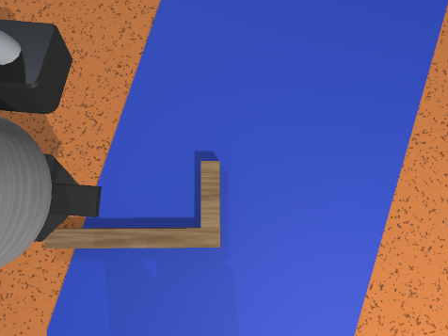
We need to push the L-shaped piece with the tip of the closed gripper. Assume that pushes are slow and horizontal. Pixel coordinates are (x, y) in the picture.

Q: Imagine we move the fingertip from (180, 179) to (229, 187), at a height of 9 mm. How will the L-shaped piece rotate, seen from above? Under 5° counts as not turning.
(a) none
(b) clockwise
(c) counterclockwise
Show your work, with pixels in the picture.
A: In the picture, it goes mostly right.
The center of mass is at (155, 225).
The push's line passes above the center of mass.
Pushing right, above the center of mass, turns it clockwise.
Answer: b
